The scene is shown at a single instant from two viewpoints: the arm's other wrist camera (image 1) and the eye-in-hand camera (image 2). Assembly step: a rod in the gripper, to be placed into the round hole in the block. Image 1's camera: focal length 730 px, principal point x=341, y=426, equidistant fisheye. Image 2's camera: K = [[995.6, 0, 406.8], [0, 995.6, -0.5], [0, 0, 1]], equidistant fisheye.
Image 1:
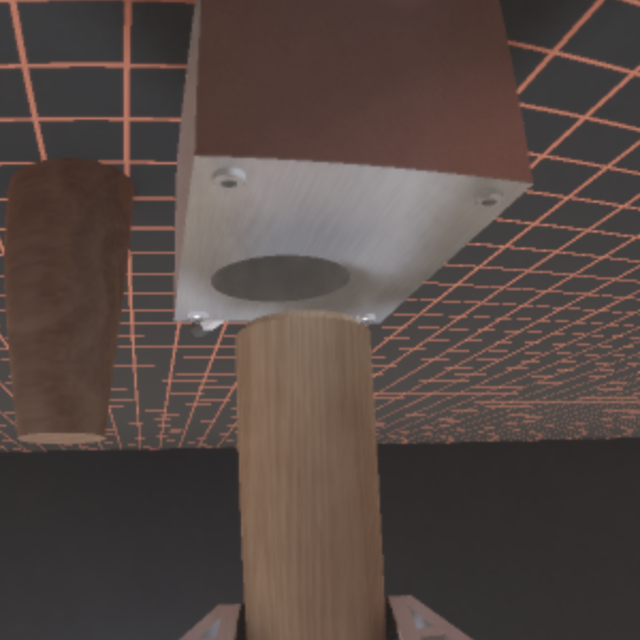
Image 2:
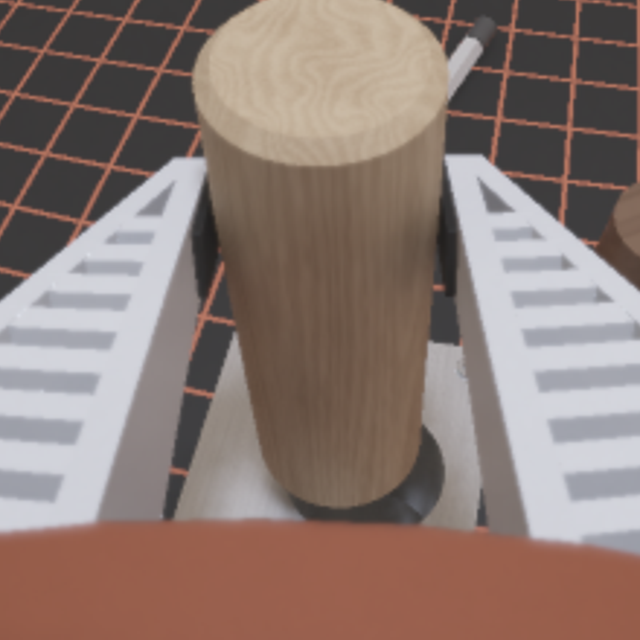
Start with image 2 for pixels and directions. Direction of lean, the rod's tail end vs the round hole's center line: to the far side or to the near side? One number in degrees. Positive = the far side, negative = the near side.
0
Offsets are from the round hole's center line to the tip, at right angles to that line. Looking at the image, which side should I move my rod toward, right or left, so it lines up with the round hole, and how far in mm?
Right, 4 mm
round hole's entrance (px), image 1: x=280, y=280
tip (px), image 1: x=302, y=327
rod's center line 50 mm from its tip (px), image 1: x=313, y=569
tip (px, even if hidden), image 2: x=339, y=440
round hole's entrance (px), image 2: x=364, y=470
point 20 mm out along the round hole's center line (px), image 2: x=363, y=420
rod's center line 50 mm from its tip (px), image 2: x=330, y=278
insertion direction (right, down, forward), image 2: [-0.02, 0.79, 0.61]
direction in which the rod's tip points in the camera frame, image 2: [-0.03, 0.79, 0.62]
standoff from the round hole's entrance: 0.010 m
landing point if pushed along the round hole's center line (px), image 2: x=341, y=464
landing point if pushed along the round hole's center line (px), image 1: x=300, y=281
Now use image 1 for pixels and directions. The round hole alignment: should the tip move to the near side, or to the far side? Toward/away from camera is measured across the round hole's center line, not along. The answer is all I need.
near side
